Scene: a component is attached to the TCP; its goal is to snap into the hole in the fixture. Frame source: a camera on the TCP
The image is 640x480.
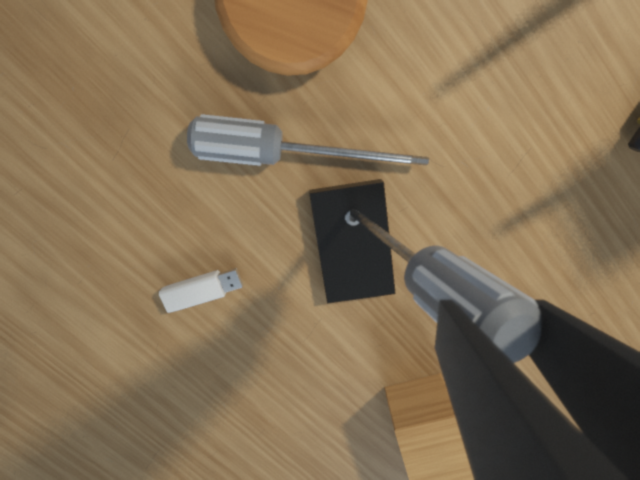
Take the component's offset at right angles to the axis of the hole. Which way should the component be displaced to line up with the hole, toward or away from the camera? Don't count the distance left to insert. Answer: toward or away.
away
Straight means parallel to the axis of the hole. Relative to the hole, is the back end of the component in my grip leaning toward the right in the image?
Yes
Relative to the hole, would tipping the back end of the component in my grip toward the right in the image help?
No
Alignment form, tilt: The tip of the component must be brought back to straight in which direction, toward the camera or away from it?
The tip must be brought back 6° away from the camera.
